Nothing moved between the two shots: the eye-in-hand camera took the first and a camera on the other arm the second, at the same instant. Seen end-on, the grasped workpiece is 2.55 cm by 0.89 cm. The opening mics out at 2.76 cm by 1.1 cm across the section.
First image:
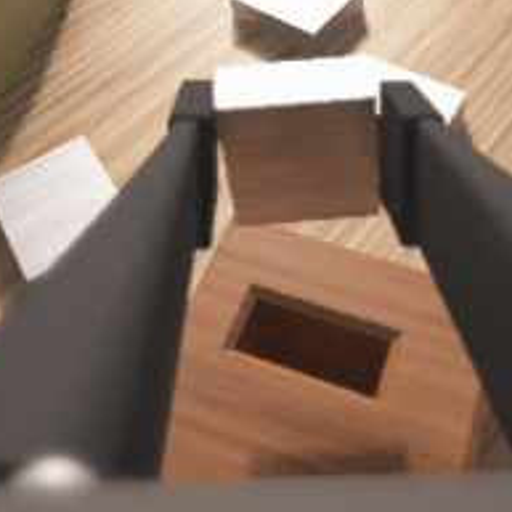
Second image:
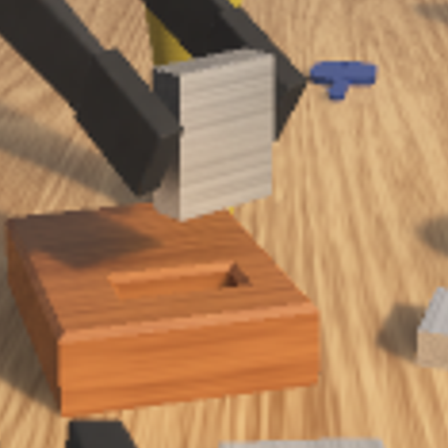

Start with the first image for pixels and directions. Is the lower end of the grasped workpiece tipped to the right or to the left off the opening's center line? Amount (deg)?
Right, 1°
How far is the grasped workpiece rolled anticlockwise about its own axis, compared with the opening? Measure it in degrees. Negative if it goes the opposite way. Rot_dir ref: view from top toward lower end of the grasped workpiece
23
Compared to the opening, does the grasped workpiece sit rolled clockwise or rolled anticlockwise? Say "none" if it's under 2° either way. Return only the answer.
Anticlockwise
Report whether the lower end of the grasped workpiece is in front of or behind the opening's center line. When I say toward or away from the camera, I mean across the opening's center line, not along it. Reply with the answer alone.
Behind
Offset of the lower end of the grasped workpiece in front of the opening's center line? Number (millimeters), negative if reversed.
-14
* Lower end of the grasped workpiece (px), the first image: (307, 200)
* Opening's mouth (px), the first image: (311, 341)
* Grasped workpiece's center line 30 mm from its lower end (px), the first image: (294, 87)
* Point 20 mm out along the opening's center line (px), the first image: (305, 280)
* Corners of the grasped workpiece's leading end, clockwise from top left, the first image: (237, 186), (374, 175), (379, 216), (236, 227)
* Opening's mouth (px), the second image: (178, 279)
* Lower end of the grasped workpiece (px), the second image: (213, 203)
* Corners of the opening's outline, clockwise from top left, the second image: (114, 277), (228, 264), (243, 282), (125, 296)
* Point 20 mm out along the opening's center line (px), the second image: (177, 198)
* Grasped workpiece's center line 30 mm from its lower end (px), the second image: (213, 67)
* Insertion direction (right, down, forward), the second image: [0.05, 0.94, 0.35]
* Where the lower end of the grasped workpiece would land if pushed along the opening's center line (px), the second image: (213, 300)
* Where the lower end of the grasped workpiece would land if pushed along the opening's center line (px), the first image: (314, 272)
